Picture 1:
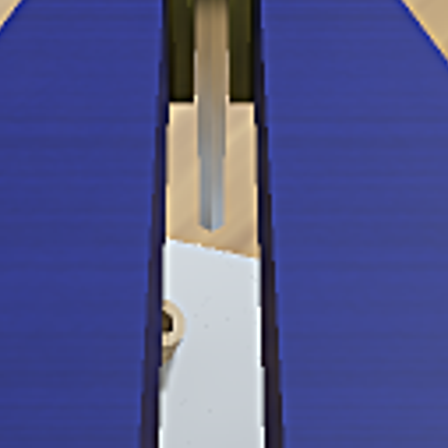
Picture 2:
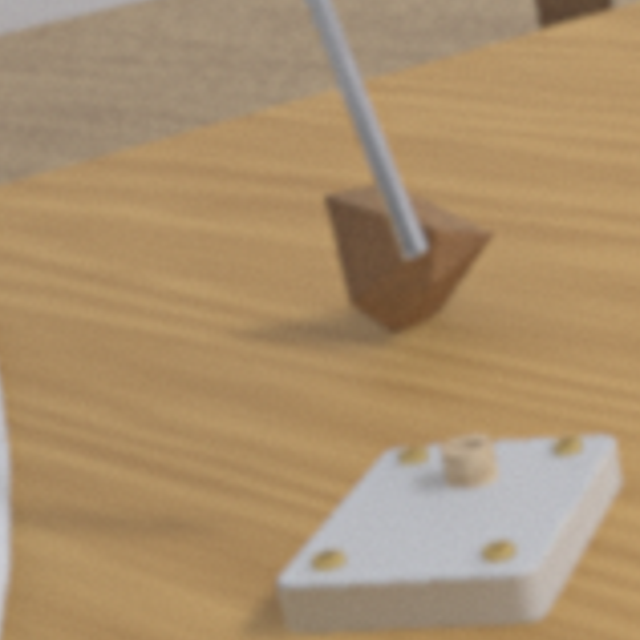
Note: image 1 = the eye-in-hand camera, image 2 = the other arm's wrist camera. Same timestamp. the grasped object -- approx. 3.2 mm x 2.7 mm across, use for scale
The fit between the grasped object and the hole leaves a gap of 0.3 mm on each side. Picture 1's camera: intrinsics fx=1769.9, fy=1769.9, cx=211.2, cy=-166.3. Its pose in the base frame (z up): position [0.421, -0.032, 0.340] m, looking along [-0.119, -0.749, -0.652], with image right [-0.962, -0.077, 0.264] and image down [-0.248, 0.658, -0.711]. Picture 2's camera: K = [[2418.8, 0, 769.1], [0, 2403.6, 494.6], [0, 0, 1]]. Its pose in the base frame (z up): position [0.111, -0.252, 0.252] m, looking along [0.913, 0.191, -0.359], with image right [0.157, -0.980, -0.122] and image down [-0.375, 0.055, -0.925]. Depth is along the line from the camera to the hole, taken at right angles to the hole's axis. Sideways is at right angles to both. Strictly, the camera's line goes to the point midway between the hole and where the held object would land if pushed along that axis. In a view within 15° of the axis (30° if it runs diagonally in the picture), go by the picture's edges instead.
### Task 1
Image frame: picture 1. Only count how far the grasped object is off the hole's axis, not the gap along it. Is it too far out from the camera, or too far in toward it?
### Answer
Too far in toward the camera, 2 mm.
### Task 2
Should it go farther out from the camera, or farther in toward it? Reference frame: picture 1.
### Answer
Farther out from the camera, 2 mm.
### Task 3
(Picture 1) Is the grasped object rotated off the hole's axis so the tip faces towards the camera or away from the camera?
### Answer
Away
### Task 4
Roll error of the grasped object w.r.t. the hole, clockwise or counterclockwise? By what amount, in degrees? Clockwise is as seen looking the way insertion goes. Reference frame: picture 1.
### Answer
Unclear from this view: probably between 6.0 degrees clockwise and 32.0 degrees counterclockwise. A closer look or another angle would help.
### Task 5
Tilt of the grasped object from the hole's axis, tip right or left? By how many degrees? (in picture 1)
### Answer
Right, 8.4 degrees
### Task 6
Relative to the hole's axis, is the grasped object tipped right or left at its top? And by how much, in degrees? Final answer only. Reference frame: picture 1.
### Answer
Left, 8.4 degrees
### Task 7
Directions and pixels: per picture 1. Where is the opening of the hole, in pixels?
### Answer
(159, 321)
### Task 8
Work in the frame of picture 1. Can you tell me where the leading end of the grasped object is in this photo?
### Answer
(211, 219)
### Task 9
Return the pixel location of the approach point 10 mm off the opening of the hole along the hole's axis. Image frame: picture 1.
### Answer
(179, 277)
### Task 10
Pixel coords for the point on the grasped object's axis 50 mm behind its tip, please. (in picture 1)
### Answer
(211, 24)
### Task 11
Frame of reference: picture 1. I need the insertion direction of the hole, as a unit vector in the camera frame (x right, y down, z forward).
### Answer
[-0.26, 0.71, 0.65]
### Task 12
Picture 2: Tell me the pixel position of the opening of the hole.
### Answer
(466, 444)
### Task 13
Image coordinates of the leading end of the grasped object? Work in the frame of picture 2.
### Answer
(416, 255)
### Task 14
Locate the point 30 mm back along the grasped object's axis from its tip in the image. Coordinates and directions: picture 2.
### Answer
(326, 25)
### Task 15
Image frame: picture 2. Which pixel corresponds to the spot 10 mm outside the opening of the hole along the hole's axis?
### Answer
(453, 370)
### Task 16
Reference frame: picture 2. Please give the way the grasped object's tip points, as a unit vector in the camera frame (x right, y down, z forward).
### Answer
[0.35, 0.93, 0.07]
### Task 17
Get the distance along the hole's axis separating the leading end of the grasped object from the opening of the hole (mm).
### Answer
25 mm
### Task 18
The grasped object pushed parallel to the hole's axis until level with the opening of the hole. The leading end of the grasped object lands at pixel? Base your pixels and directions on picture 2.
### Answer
(450, 445)
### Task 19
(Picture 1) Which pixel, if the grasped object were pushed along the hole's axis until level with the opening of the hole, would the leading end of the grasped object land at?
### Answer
(157, 335)
